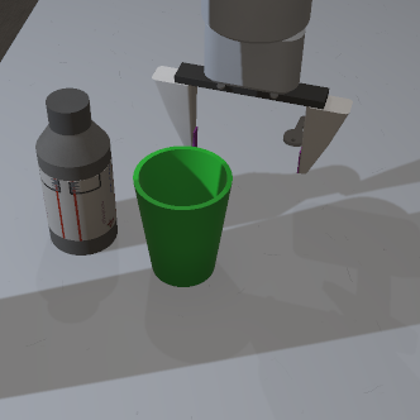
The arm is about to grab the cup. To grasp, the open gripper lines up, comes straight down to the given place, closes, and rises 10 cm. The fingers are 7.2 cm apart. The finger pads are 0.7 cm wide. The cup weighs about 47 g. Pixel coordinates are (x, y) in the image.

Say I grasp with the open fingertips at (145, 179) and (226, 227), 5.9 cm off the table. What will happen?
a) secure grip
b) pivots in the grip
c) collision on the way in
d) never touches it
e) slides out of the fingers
a
